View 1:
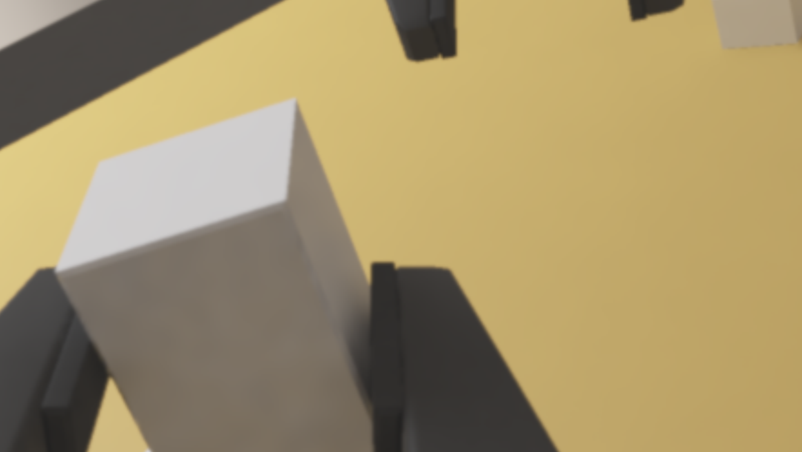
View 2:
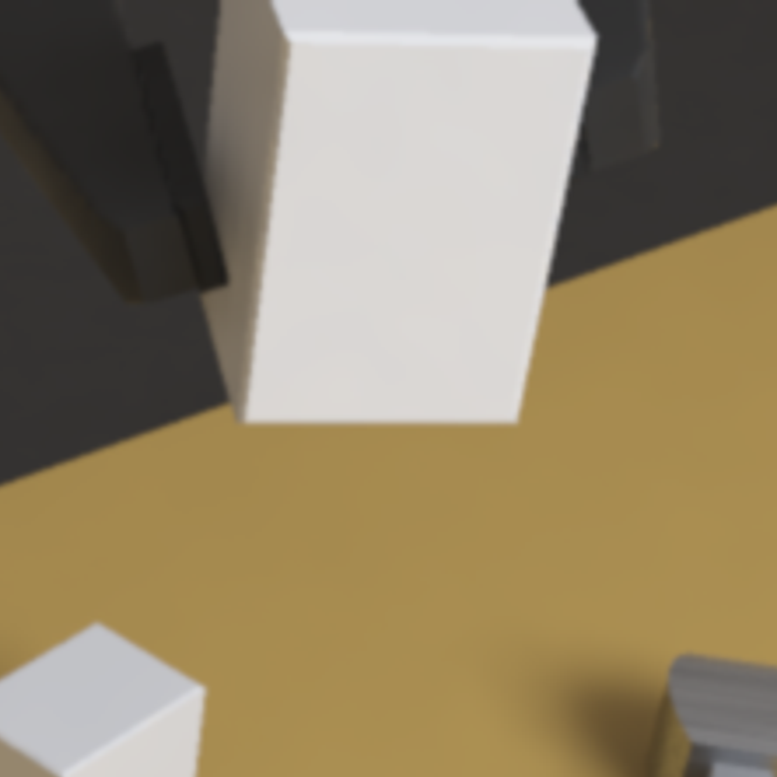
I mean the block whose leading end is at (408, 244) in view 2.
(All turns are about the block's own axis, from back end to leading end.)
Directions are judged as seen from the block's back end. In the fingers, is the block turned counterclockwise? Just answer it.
Yes
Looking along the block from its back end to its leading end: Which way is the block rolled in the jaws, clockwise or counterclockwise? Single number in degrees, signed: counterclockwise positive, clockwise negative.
19
